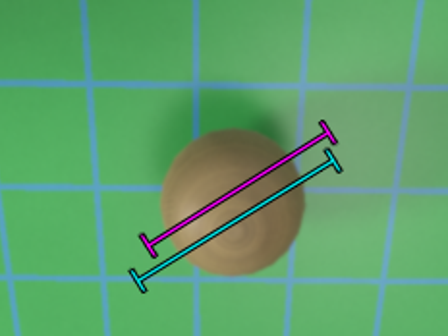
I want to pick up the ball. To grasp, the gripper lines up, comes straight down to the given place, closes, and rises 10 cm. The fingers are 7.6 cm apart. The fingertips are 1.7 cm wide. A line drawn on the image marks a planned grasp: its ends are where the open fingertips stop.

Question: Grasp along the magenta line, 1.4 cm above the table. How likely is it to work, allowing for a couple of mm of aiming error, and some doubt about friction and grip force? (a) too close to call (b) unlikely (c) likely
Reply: c
